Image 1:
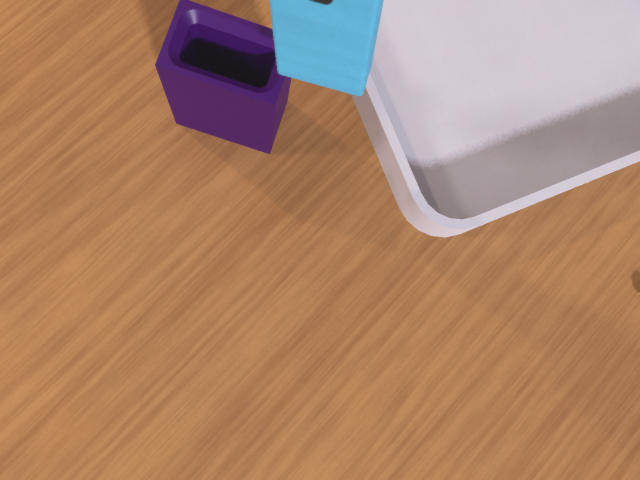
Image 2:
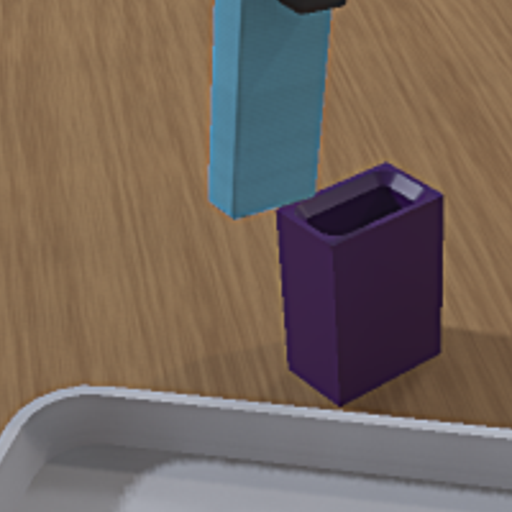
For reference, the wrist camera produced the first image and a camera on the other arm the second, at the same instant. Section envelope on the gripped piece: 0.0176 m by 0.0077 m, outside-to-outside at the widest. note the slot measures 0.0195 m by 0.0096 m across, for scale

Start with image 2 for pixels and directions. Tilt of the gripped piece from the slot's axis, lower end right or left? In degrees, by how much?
Left, 7 degrees
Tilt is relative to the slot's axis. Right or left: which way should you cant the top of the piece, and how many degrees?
Left, 7 degrees
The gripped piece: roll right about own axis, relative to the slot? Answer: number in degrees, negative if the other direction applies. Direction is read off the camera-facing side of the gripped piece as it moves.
0
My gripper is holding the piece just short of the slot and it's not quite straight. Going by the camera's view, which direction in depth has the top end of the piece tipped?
Away from the camera
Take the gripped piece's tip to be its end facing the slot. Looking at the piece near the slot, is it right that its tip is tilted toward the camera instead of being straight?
Yes
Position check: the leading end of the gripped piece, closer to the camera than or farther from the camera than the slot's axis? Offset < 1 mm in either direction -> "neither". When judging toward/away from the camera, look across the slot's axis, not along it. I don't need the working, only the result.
Closer
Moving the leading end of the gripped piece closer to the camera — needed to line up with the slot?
No
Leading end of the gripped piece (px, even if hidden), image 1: [324, 70]
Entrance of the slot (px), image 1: [227, 51]
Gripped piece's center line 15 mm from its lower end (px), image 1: [325, 26]
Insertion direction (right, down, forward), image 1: [-0.12, 0.15, 0.98]
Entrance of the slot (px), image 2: [360, 202]
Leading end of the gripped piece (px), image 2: [262, 201]
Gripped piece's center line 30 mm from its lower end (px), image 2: [272, 25]
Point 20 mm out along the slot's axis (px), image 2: [357, 96]
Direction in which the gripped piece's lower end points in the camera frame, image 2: [-0.13, 0.74, 0.66]
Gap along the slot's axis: 7.6 mm
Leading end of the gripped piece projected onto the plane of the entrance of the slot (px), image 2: [265, 241]
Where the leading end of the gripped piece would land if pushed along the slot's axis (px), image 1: [319, 86]
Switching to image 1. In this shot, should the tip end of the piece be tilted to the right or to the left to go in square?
It should be tilted to the left.
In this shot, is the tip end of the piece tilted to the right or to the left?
It's tilted to the right.
